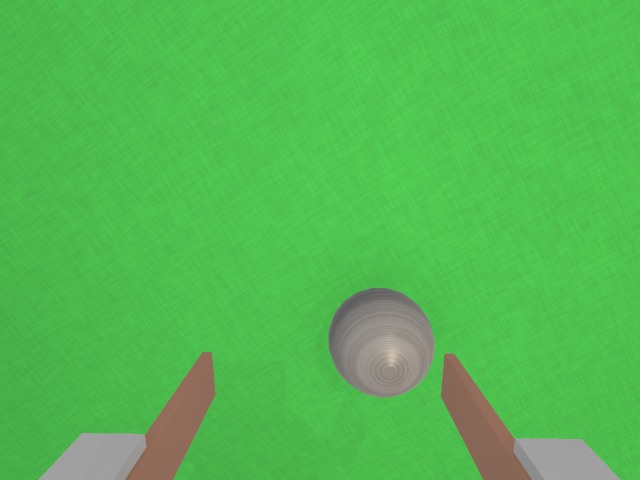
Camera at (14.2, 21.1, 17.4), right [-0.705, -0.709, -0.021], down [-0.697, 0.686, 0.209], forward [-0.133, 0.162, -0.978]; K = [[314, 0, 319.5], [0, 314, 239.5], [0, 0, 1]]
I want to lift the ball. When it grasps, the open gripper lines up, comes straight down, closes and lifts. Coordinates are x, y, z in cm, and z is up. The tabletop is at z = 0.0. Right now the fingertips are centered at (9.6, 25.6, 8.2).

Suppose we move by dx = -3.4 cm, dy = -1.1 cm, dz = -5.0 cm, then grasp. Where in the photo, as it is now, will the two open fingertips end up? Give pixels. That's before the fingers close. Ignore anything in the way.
(315, 341) and (467, 341)

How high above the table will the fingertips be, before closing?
3.2 cm

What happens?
It's held firmly, and lifts cleanly.
